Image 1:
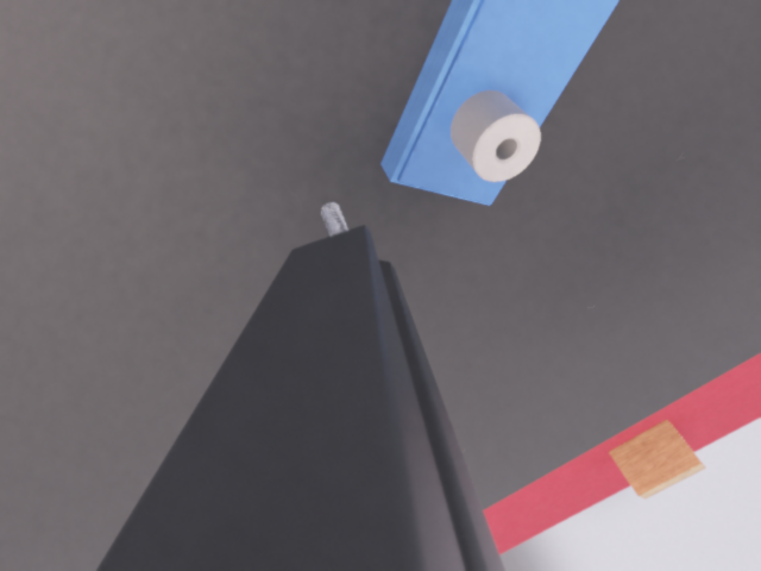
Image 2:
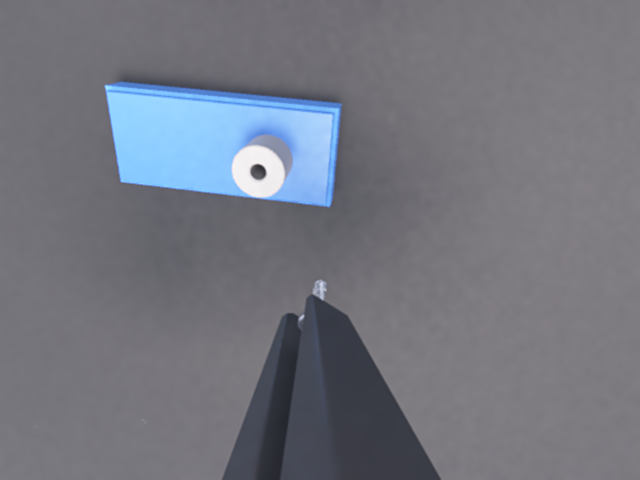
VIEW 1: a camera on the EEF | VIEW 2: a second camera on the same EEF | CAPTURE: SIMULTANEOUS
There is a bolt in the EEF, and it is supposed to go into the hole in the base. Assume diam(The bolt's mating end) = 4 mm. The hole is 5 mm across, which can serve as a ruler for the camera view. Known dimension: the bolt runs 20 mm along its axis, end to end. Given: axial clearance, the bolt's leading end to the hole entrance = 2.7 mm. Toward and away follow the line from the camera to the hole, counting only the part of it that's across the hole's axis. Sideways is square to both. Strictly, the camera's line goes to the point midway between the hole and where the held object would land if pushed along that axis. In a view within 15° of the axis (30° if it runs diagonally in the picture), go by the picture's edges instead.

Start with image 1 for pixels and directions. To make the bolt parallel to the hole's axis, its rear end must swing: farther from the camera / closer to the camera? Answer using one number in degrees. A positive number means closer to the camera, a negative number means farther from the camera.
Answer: 0
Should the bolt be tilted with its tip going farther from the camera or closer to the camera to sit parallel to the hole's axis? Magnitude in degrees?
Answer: 0°
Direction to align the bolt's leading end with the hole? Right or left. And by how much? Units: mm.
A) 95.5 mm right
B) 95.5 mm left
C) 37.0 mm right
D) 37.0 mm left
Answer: C
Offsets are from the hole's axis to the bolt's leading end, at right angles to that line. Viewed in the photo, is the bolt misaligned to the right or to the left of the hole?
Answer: Left
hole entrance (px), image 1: [507, 150]
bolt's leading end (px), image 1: [330, 210]
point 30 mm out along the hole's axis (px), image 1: [589, 234]
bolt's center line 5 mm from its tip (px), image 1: [335, 224]
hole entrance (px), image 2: [257, 172]
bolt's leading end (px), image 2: [320, 285]
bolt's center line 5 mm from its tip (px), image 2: [318, 294]
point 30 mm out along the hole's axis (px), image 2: [222, 215]
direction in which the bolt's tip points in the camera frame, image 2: [0.13, -0.46, 0.88]
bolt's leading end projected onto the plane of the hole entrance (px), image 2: [321, 280]
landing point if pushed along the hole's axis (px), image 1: [327, 202]
